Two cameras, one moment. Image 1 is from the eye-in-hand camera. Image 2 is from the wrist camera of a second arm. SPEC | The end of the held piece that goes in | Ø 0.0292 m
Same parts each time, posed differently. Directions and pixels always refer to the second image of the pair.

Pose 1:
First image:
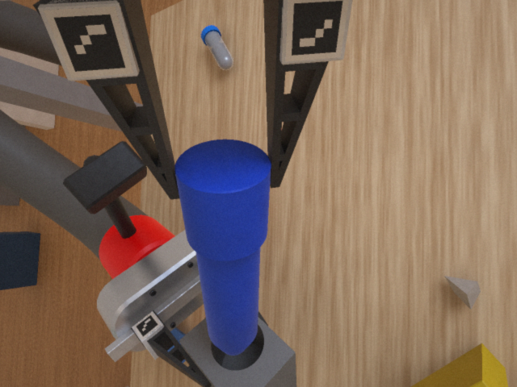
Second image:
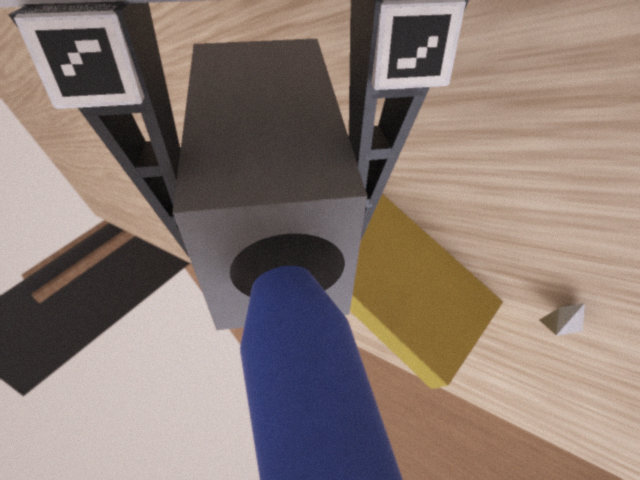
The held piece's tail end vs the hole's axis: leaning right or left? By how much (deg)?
Right, 7°
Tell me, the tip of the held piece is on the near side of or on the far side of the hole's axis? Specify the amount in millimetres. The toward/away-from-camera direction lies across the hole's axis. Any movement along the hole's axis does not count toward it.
Near side, 0.2 mm
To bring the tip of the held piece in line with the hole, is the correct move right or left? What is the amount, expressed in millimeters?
Right, 2.1 mm
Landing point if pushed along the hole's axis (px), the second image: (281, 271)
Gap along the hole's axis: 4.3 mm

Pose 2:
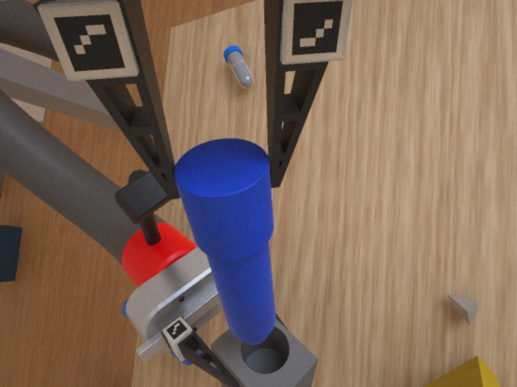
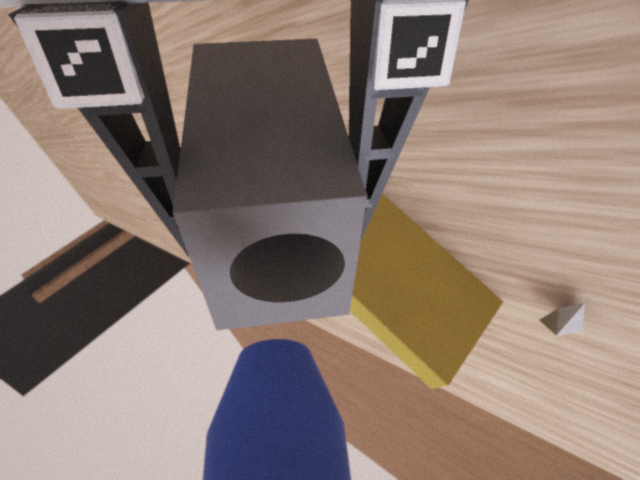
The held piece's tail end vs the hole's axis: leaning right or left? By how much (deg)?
Left, 3°
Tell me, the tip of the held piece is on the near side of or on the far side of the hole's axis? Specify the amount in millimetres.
Near side, 3.7 mm
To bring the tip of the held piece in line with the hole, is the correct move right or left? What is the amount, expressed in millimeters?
Right, 5.7 mm
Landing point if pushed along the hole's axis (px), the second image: (268, 266)
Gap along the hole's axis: 27.5 mm

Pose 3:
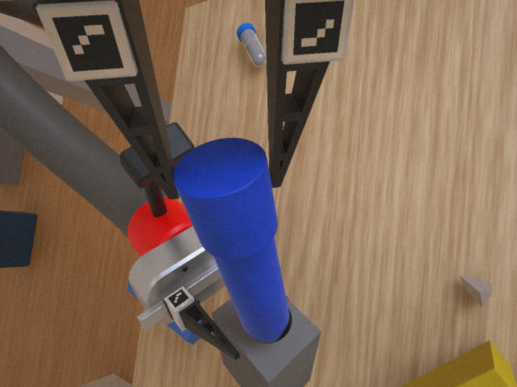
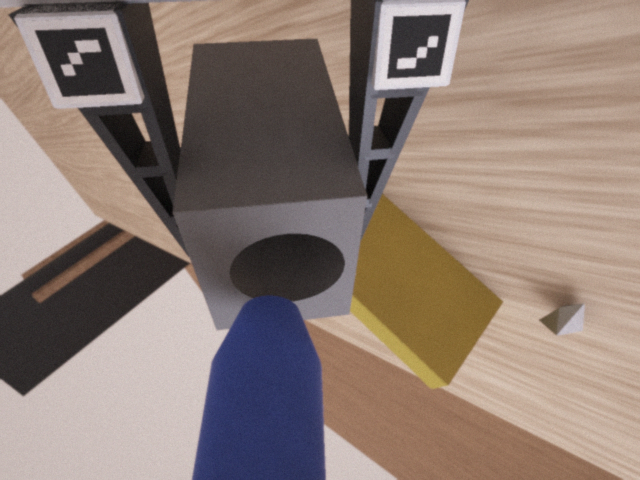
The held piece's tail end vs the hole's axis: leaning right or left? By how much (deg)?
Left, 6°
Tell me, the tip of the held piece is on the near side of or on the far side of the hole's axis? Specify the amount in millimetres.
Far side, 9.0 mm
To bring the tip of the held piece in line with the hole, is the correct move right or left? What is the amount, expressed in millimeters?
Right, 6.4 mm
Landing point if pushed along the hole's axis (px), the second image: (268, 290)
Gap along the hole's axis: 8.0 mm

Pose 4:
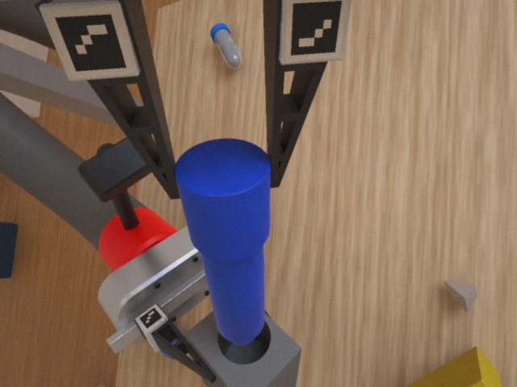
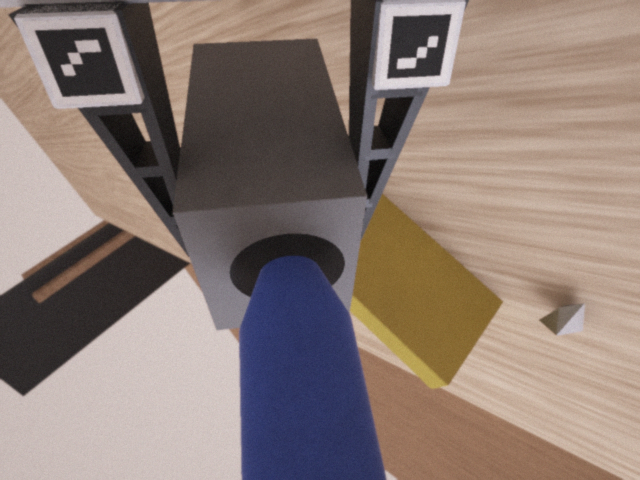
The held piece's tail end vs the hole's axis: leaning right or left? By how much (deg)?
0°
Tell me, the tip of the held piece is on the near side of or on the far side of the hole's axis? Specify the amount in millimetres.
Near side, 2.2 mm
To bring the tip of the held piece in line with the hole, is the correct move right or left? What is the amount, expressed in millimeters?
Left, 0.3 mm
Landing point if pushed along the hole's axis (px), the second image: (288, 266)
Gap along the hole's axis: 2.8 mm

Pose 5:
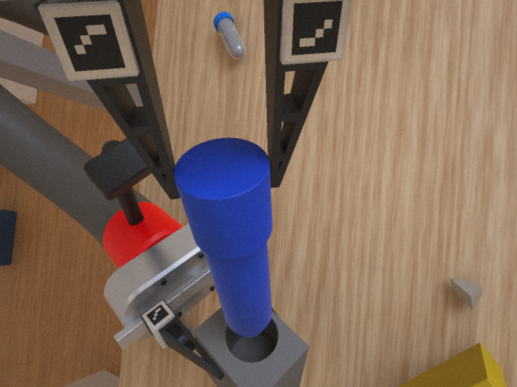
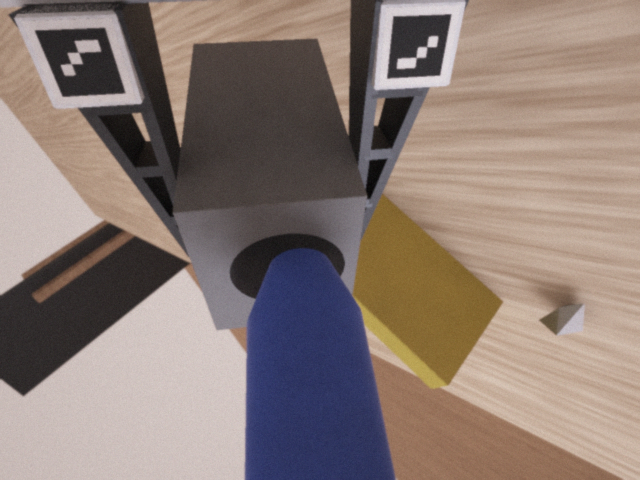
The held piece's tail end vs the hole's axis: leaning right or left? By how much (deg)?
Left, 2°
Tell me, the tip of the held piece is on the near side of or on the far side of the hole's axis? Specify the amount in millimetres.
Near side, 4.6 mm
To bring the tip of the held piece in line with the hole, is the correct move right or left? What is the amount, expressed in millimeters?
Left, 3.4 mm
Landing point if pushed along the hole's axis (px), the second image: (298, 260)
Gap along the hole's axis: 2.8 mm
